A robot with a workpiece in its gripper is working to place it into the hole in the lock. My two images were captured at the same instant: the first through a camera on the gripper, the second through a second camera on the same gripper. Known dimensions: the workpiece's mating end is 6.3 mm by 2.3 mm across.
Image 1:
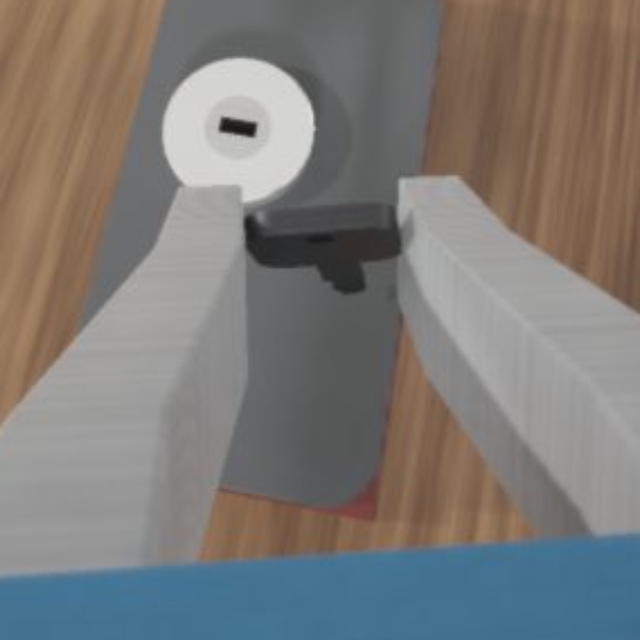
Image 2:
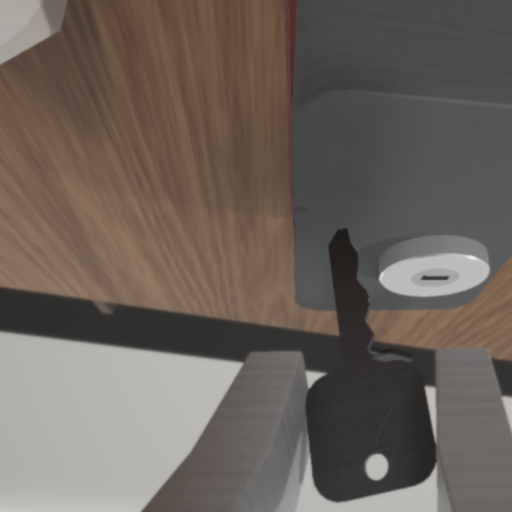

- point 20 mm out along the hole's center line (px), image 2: (442, 356)

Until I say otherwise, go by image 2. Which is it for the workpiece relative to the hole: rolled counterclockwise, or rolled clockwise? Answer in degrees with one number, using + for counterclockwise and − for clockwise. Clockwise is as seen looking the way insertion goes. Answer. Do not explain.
14

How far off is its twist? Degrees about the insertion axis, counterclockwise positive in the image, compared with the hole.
+14

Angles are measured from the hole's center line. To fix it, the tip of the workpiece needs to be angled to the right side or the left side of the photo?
It needs to be angled to the right side.
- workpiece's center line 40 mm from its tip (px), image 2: (373, 442)
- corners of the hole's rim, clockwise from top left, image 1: (221, 116), (258, 122), (254, 138), (217, 131)
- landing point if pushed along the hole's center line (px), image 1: (348, 287)
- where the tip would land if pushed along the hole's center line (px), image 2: (343, 230)

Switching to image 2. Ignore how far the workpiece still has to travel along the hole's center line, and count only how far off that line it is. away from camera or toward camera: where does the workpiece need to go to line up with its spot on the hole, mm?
away from camera, 29 mm

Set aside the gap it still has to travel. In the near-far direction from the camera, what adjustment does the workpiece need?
Move it farther from the camera.
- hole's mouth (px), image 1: (237, 127)

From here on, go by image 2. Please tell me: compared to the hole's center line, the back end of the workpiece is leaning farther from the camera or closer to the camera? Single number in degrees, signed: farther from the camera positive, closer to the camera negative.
1
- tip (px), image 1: (348, 287)
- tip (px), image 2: (343, 231)
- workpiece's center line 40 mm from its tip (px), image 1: (322, 233)
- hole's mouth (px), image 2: (435, 277)
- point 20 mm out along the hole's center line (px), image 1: (229, 89)

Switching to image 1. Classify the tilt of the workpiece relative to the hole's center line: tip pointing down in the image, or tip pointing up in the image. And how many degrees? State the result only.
down, 1°
